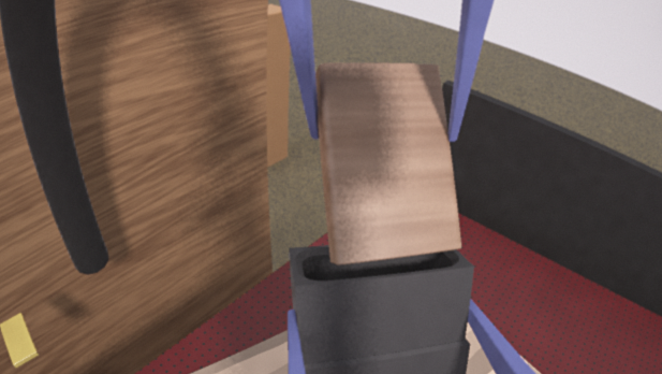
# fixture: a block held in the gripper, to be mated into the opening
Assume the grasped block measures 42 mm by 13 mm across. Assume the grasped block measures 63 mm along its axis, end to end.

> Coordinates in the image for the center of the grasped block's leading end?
(397, 256)
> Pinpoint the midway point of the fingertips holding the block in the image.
(383, 136)
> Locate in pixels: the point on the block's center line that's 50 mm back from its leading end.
(381, 104)
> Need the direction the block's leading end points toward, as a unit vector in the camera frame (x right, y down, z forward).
[0.10, 0.99, -0.12]
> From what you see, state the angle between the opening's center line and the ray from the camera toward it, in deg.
64.8°
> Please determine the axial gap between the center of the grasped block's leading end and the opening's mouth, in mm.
2.5 mm
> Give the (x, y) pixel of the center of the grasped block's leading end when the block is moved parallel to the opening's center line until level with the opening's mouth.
(397, 263)
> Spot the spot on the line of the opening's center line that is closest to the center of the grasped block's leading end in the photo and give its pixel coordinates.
(377, 251)
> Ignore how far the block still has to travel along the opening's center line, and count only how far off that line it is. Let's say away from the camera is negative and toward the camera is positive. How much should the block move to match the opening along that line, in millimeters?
-3.6 mm
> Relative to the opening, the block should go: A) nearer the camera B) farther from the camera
B
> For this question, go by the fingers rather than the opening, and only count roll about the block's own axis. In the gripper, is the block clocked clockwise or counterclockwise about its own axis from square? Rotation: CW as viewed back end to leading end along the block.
Counterclockwise
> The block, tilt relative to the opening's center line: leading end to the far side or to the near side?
Near side
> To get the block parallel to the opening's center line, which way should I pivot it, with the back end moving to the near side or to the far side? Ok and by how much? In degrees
Near side, 20.7°
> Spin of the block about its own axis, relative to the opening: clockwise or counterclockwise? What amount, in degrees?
Counterclockwise, 2.8°
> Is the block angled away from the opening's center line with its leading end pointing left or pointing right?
Right
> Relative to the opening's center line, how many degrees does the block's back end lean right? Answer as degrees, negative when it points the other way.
-7.3
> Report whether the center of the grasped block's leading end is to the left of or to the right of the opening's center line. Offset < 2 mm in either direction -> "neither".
Right
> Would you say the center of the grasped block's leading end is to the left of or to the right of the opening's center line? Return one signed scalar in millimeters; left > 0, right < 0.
-6.3
